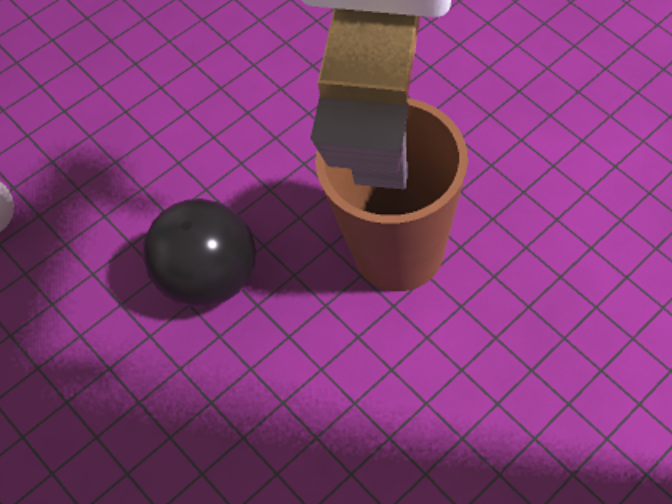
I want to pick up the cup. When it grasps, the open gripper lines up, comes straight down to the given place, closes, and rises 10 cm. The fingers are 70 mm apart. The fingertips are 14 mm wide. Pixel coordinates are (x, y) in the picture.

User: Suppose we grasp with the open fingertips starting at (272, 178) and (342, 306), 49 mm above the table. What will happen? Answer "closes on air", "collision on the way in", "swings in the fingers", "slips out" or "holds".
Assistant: closes on air
